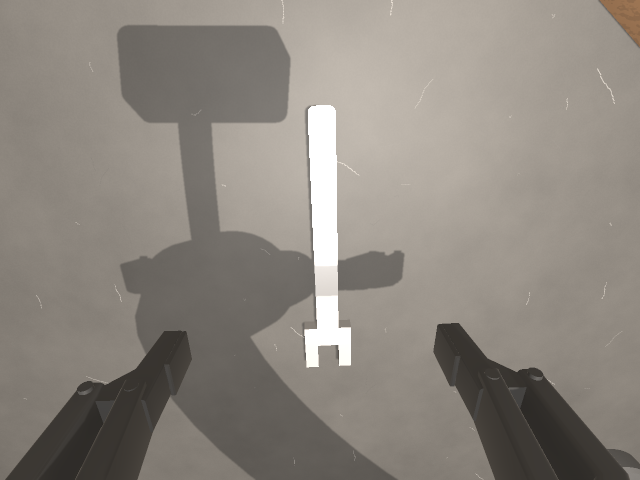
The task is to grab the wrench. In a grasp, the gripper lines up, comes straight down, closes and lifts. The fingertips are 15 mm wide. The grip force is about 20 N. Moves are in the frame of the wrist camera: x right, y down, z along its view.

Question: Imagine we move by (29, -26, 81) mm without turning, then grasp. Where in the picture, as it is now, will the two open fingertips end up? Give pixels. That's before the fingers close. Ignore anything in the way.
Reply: (279, 268) and (436, 264)

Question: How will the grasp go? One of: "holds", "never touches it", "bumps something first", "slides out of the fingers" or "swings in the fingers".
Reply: holds

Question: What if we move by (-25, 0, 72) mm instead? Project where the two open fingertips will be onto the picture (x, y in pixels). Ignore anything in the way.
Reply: (193, 310) and (358, 305)

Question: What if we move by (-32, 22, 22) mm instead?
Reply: (142, 375) and (356, 369)

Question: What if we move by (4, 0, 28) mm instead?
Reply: (218, 328) and (424, 322)

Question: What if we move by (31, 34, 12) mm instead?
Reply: (266, 409) and (490, 401)

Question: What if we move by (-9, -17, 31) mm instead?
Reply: (194, 293) and (397, 288)

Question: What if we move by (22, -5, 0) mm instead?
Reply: (240, 334) and (484, 327)
